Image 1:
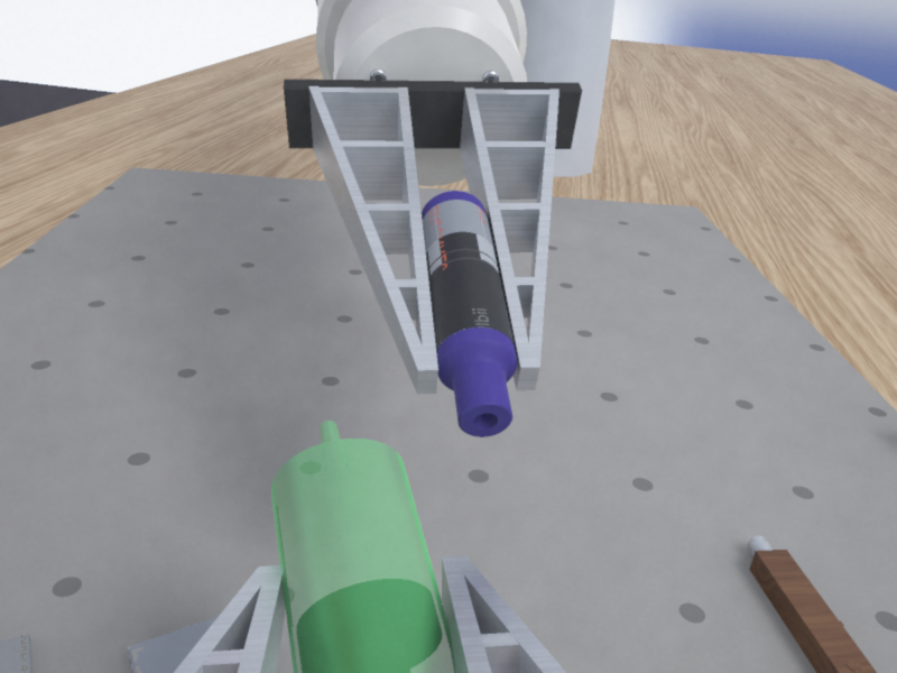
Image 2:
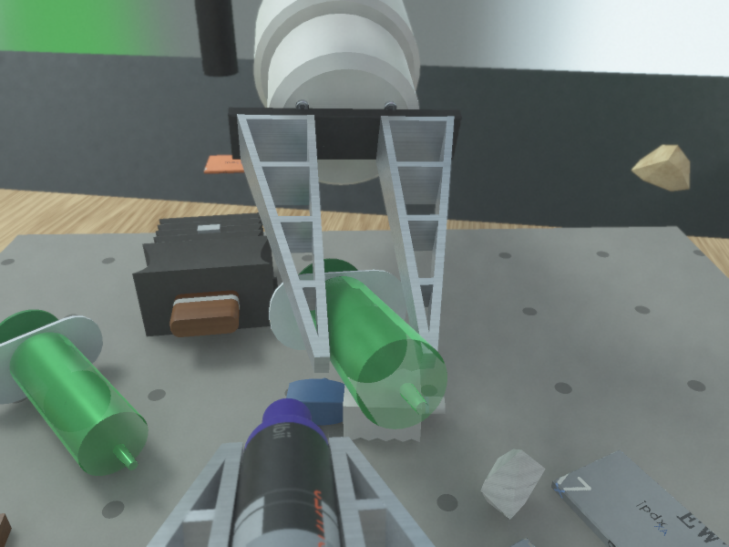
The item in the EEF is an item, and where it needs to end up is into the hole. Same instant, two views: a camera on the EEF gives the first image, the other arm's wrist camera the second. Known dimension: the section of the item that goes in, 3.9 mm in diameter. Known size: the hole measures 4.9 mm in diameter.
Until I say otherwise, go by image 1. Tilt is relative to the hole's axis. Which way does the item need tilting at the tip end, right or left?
Right

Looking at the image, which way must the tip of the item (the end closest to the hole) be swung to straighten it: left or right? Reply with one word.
right

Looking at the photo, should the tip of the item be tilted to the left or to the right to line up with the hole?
To the right.

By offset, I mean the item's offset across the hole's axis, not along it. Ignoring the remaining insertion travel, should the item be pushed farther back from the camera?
Yes.

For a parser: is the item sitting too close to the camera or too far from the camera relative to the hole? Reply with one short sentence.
It is too close to the camera.

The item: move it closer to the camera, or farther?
Farther

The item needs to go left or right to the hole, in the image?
Right

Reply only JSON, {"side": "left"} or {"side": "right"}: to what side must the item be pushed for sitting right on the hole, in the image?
{"side": "right"}
